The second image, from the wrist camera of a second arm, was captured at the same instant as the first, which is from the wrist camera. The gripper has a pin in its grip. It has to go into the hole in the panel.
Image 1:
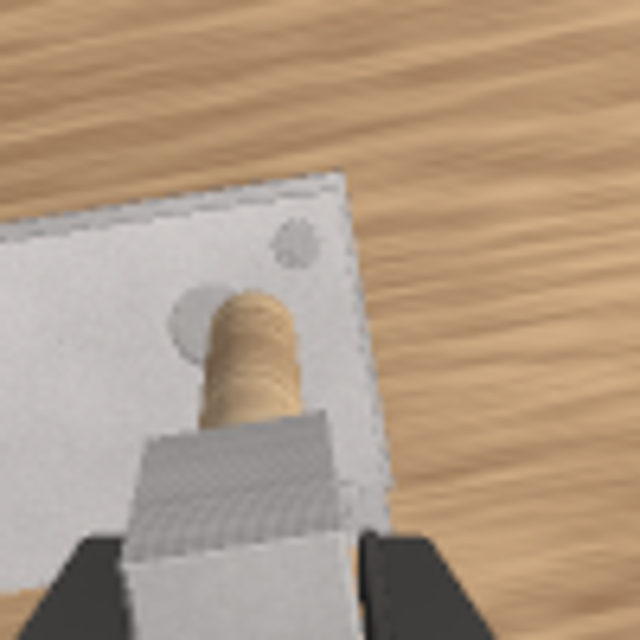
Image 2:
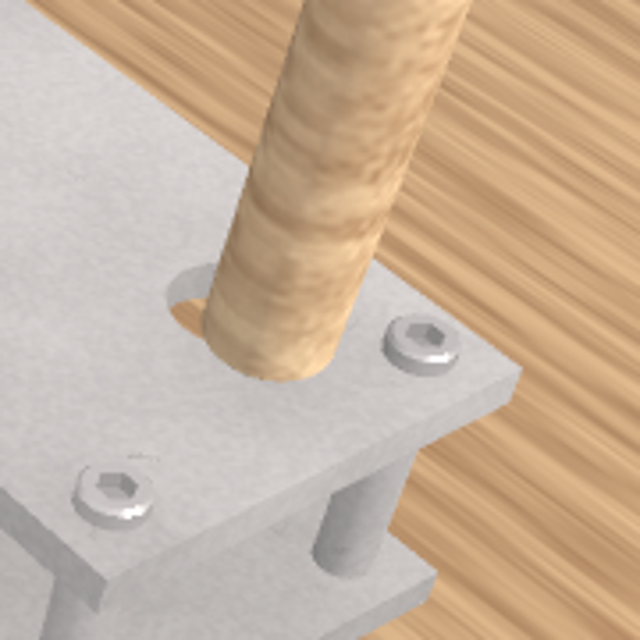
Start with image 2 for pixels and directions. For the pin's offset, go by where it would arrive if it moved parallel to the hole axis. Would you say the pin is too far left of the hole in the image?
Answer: No

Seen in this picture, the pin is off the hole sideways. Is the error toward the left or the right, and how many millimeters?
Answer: Toward the right, 3.0 mm

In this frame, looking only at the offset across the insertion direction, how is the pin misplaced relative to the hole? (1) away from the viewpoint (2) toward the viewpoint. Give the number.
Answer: 2

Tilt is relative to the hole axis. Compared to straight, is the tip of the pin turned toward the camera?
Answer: No

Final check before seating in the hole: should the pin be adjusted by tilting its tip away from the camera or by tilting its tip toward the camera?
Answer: It should be adjusted by tilting its tip 5° toward the camera.

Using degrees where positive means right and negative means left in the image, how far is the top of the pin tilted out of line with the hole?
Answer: 2°

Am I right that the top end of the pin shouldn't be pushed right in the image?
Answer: Yes

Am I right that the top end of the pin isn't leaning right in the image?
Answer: No
